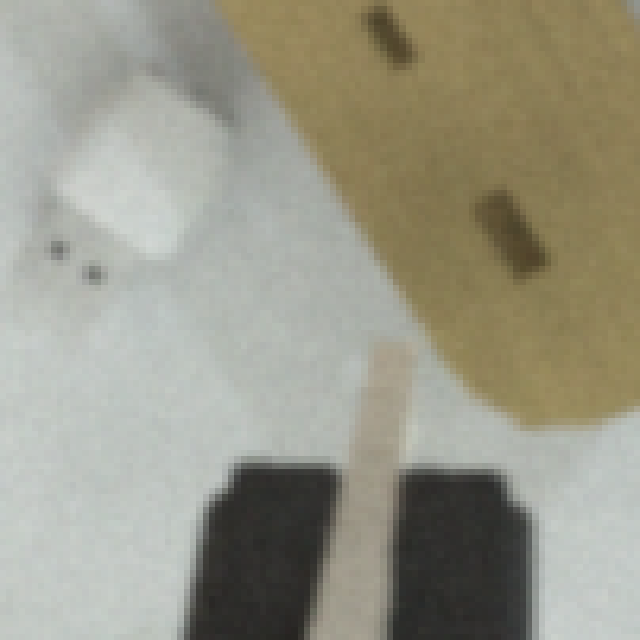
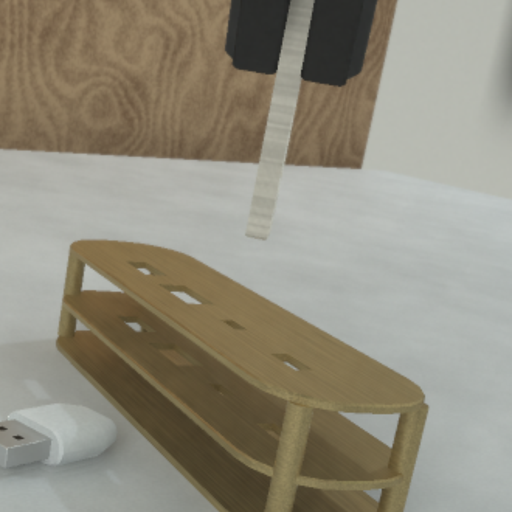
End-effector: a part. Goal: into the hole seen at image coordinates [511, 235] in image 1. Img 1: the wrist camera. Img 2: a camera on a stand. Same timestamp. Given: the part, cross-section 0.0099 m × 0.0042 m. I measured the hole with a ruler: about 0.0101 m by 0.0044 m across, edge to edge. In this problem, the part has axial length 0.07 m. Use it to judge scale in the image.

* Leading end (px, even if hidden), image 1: (393, 389)
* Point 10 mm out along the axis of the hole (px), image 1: (512, 263)
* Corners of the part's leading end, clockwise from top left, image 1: (378, 343), (411, 345), (408, 435), (375, 434)
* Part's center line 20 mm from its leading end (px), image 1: (380, 474)
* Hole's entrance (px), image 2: (291, 361)
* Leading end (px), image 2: (257, 235)
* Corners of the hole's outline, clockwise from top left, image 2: (269, 353), (288, 354), (313, 370), (294, 369)
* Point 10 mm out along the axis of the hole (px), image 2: (301, 314)
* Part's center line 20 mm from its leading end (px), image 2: (278, 129)
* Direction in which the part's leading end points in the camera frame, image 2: [-0.16, 0.95, 0.25]
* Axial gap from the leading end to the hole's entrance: 0.0250 m
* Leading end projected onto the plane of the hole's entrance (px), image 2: (233, 361)
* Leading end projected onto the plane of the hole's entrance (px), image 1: (407, 305)
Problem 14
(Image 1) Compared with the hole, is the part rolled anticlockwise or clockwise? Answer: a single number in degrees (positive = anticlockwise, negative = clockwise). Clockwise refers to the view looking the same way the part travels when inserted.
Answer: -33
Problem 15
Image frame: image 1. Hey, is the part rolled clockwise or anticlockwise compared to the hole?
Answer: Clockwise
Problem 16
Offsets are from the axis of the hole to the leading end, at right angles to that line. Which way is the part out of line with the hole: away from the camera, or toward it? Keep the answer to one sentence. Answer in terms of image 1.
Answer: It is out of line away from the camera.
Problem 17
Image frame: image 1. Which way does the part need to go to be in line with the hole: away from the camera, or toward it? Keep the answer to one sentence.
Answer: It needs to go toward the camera.
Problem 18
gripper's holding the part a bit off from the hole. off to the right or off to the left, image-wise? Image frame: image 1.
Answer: to the left
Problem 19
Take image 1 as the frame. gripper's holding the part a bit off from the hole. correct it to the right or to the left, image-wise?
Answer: to the right
